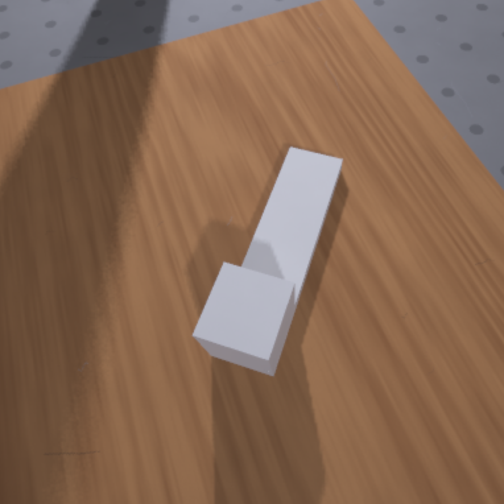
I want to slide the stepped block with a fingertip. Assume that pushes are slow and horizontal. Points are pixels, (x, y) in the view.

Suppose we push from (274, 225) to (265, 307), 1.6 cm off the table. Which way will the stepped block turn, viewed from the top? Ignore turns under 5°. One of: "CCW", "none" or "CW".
none
